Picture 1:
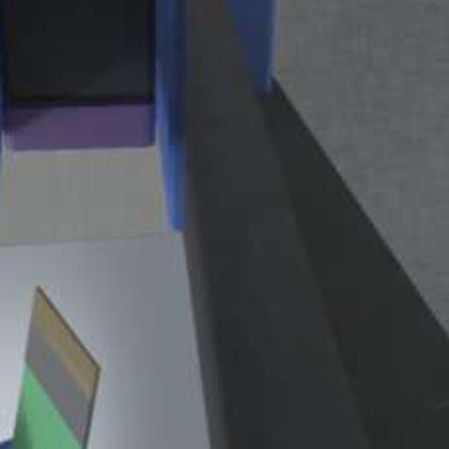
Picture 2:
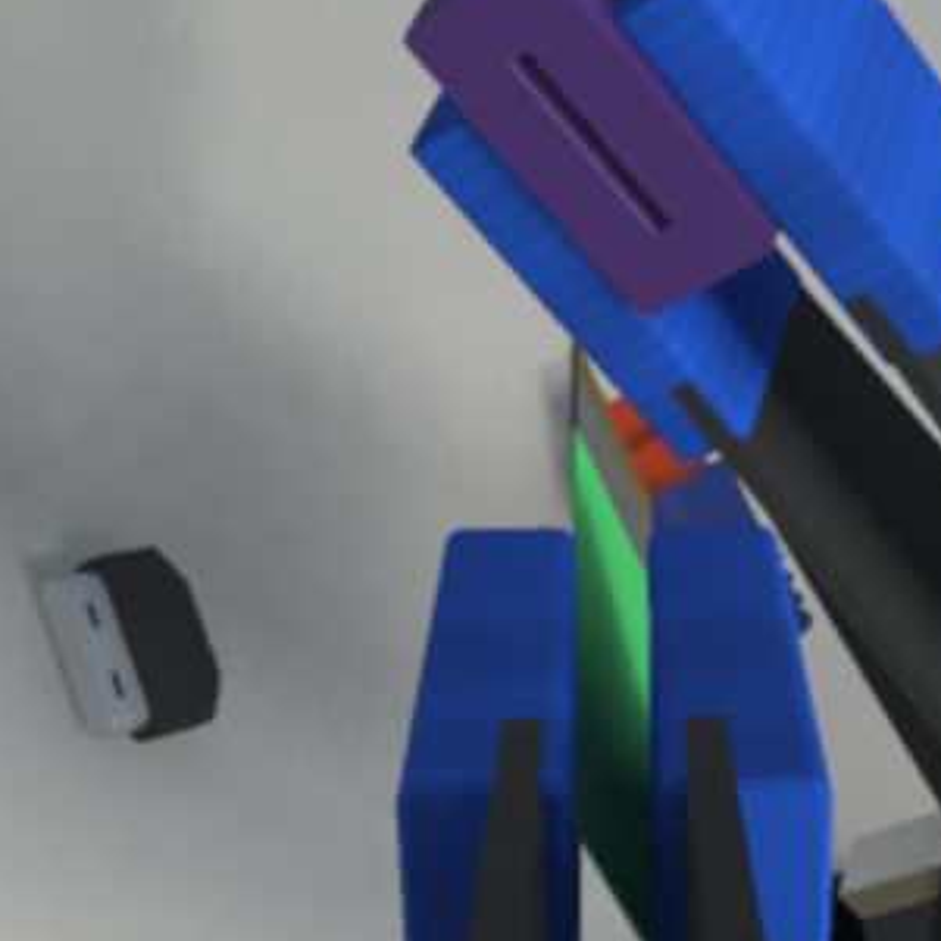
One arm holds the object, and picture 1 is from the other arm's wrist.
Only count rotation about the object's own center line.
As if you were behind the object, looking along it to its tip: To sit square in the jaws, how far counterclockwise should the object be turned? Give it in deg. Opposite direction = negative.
-18
